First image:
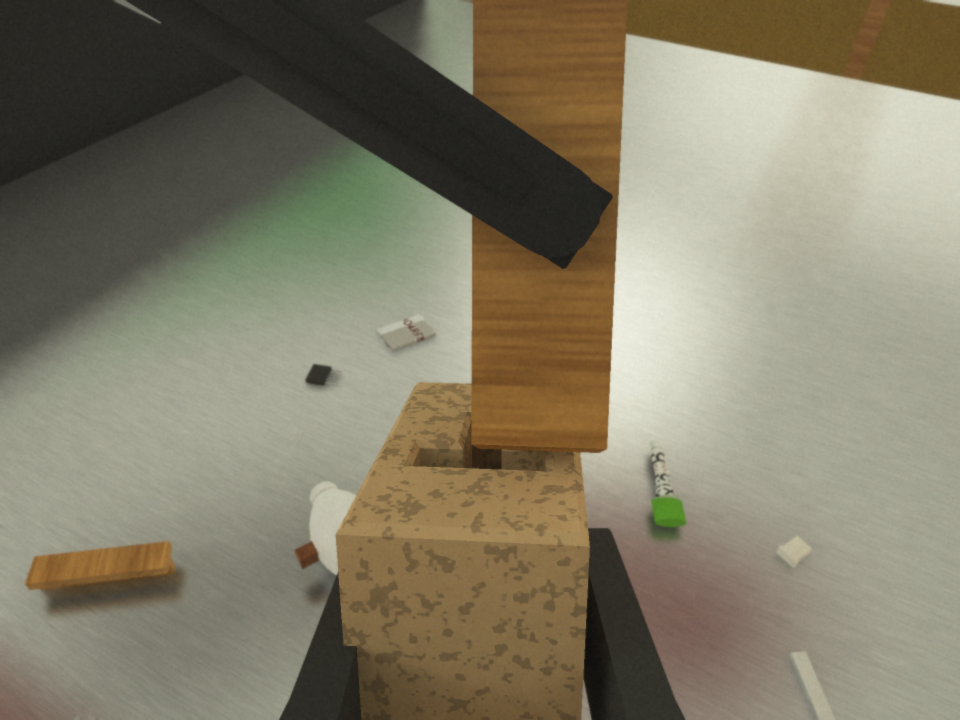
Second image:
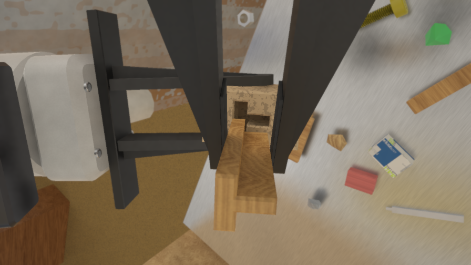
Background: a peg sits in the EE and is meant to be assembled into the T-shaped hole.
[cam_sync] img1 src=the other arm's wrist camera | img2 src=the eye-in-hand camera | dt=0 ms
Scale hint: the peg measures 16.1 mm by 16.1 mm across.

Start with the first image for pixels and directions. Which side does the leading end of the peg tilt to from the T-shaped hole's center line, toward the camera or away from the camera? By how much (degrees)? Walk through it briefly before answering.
If it were straight, the peg would be seen about 66° from end-on
It's seen about 72° from end-on
Its rear end leans 72 - 66 = 6° away from the camera, so its leading end points toward the camera
=> Toward, 6°

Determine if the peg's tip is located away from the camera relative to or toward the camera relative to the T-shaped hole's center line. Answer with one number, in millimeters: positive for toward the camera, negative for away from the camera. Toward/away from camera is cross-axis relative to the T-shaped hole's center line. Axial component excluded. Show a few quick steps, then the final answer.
The first image: leading end at (539, 432), T-shaped hole at (483, 438)
The second image: leading end at (249, 136), T-shaped hole at (251, 120)
Let g be the gap along the axis, d the offset away from the first image's camera, and s the offset to the right in the first image
s ≈ 7.3 mm
In the first image it looks 0.7 mm out along the axis: 0.91 g + 0.41 d - 0.02 s = 0.7
In the second image it looks 2.6 mm across the axis (right is positive): 0.9 d + 0.44 s = 2.6
Solving: g = 1.2 mm, d = -0.7 mm
=> 0.7

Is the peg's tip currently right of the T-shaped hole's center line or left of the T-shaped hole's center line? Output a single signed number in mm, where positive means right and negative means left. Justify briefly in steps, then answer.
Leading end at (539, 432), T-shaped hole at (483, 438)
Gap along the axis ≈ 1.3 mm
Pushed straight in, it lands at (539, 441)
Its miss has a component of 55.2 px right
Scale that way ≈ 7.6 px/mm
Offset = 55.2 / 7.6 = 7.3 mm
=> 7.3
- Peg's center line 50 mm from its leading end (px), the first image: (549, 20)
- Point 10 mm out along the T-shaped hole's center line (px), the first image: (483, 366)
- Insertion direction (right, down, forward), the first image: [0.00, 0.95, 0.30]
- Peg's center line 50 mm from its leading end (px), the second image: (246, 178)
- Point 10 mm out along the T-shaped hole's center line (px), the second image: (248, 125)
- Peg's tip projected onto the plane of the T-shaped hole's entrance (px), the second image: (249, 135)
